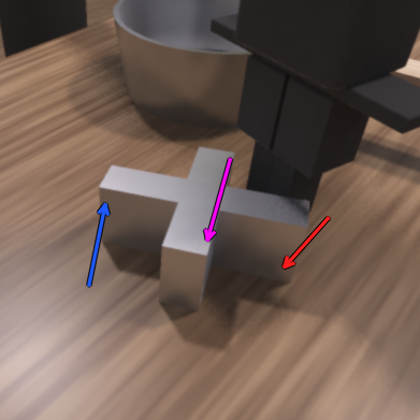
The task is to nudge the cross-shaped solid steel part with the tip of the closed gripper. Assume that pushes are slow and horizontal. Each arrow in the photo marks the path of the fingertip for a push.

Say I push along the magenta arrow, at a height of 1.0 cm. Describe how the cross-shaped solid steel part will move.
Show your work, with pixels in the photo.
The push goes from (230, 159) to (207, 239).
In the photo, it goes mostly down.
The center of mass is at (198, 222). Projected to the push's height, it's at (197, 233).
The push's line passes right of the center of mass.
Pushing down, right of the center of mass, turns it clockwise.
Answer: It slides, and turns clockwise by about 30° (seen from above).
